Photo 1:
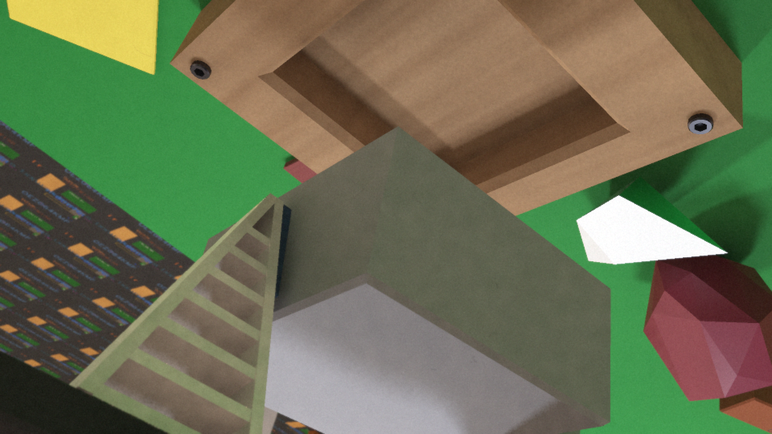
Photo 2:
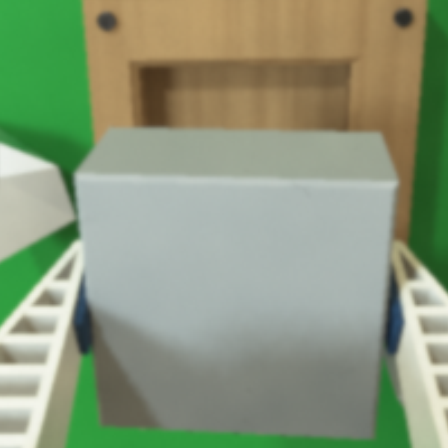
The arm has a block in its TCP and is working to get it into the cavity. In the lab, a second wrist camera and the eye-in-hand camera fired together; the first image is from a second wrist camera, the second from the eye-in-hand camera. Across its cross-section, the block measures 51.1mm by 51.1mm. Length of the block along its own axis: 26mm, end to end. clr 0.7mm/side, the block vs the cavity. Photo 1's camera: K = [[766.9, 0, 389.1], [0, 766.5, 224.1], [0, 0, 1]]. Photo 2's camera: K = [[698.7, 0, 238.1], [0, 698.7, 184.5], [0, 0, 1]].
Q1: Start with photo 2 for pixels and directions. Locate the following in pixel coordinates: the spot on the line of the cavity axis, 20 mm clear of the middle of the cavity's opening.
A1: (246, 197)

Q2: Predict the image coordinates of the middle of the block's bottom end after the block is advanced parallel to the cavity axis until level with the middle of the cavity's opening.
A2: (242, 180)

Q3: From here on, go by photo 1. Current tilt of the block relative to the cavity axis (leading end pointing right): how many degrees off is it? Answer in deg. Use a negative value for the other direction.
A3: -5

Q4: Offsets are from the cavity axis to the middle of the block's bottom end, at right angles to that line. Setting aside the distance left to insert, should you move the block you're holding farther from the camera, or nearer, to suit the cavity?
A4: Farther

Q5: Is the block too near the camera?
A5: Yes

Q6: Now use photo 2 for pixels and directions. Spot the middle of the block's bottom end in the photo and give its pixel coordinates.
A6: (243, 247)

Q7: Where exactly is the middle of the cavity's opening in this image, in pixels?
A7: (246, 168)

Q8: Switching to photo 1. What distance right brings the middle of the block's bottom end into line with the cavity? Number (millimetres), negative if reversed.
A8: -2

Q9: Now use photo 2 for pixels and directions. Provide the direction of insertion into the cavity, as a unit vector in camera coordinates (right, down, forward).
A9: [0.00, -0.35, 0.94]

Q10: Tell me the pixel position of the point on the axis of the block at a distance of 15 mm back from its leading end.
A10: (238, 286)

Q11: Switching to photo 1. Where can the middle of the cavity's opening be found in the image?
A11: (436, 102)

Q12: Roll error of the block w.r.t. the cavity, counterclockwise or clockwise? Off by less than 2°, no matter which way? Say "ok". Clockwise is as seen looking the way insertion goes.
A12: ok

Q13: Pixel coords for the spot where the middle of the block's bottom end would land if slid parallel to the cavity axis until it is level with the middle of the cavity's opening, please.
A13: (449, 99)

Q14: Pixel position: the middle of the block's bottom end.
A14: (403, 259)
